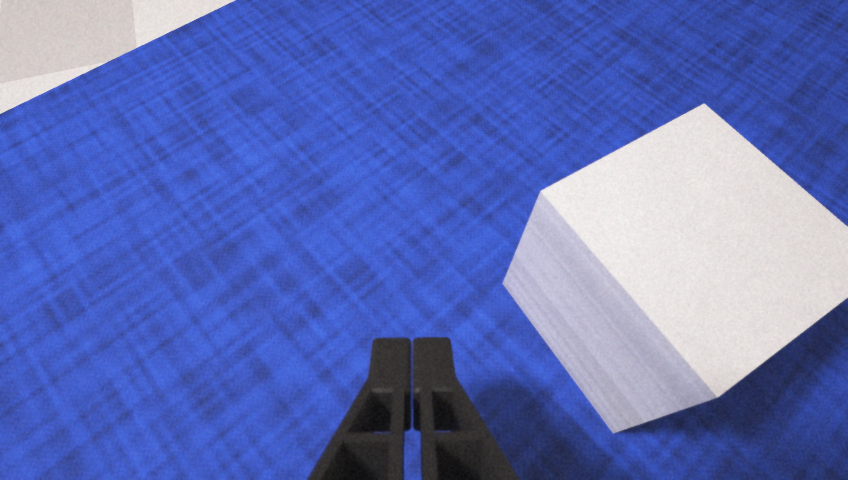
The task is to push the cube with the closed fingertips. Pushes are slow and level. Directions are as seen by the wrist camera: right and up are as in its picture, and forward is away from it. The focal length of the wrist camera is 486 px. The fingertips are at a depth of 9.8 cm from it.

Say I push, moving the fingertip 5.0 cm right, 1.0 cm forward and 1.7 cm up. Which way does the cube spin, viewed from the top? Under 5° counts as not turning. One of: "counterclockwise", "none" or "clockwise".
none

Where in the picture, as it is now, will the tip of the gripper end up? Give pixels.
(638, 268)

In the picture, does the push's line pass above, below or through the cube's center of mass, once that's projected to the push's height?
Through it

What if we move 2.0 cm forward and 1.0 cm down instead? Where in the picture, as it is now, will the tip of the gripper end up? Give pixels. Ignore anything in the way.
(413, 377)

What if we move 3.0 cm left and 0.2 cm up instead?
(261, 348)
